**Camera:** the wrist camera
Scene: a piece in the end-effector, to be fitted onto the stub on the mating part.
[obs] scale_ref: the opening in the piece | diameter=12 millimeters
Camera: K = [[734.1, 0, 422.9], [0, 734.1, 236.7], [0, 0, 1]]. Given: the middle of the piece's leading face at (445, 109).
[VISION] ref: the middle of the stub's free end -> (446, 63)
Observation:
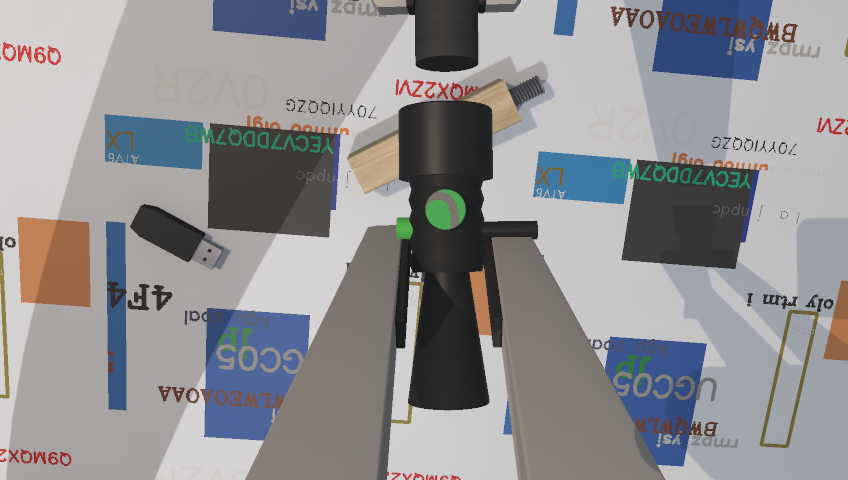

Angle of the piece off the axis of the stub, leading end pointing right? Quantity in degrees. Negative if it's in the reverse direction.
0
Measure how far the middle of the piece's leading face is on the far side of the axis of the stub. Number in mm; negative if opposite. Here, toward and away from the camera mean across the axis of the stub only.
0.0
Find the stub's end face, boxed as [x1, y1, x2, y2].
[415, 55, 478, 71]
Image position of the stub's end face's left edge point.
(415, 64)
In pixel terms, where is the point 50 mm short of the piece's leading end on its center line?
(448, 395)
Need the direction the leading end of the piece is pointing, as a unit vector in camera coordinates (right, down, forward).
[-0.01, -1.00, 0.03]
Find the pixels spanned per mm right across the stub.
5.7
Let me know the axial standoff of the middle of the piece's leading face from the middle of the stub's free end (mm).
8.1 mm
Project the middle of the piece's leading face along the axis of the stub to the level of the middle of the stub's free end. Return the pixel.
(444, 64)
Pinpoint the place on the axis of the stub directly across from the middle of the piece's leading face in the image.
(447, 109)
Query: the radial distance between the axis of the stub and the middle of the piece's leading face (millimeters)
0.4 mm
